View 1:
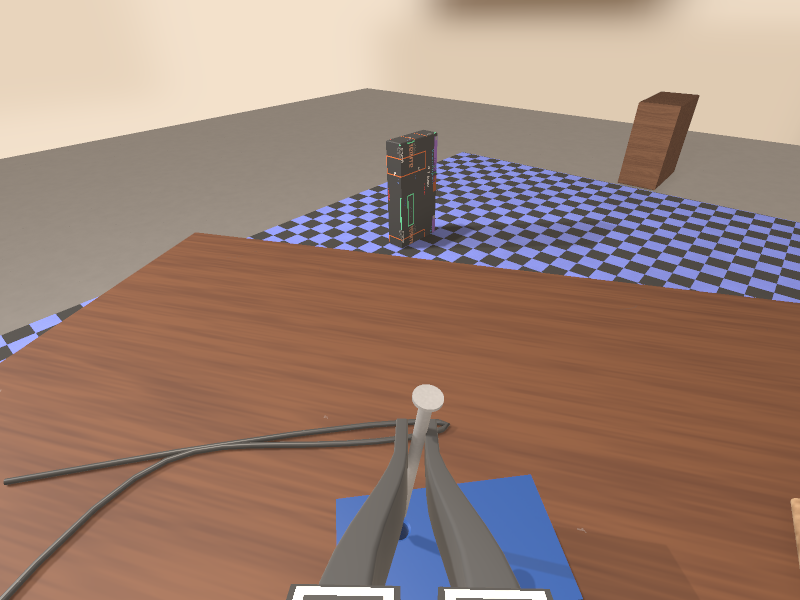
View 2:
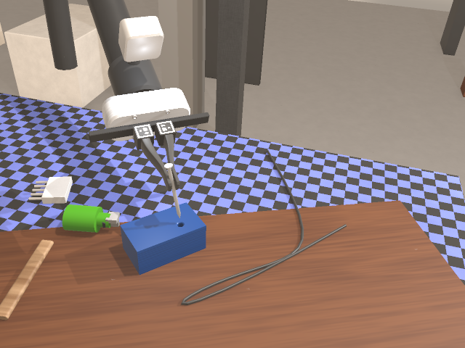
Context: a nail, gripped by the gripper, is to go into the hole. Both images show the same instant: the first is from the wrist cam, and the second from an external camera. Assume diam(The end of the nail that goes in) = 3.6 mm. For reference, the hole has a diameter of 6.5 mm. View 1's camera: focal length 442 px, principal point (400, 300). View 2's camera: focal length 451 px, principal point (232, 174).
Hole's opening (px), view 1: (399, 529)
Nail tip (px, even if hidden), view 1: (399, 521)
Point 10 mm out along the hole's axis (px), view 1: (399, 513)
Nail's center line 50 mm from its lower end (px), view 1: (420, 431)
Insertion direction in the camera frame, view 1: [0.02, 0.83, 0.56]
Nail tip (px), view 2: (179, 217)
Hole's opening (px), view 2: (180, 224)
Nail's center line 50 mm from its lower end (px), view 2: (171, 177)
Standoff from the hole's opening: 7.6 mm
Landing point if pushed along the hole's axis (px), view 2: (180, 223)
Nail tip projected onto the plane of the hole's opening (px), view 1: (399, 533)
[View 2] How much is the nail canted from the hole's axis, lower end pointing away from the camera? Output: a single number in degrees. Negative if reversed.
-1
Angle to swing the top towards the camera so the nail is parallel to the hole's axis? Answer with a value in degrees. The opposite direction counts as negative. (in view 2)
1
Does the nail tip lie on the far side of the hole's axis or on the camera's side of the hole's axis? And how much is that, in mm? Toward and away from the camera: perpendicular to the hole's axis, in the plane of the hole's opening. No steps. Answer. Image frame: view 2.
Far side, 1.3 mm
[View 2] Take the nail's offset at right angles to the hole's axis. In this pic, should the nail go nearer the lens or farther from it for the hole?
Nearer
